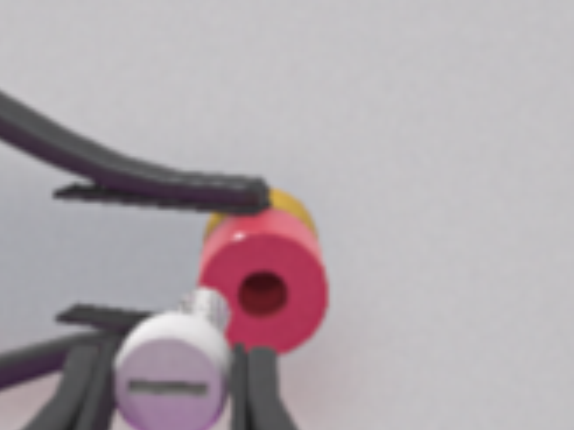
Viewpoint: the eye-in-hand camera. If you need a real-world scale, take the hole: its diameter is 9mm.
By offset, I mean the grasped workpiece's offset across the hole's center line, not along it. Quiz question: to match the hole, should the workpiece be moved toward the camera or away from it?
Away from it

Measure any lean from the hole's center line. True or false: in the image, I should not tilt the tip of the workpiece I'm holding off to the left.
False

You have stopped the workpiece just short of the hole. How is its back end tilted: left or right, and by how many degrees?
Left, 6°

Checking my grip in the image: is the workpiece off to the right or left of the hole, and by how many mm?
Left, 9.5 mm
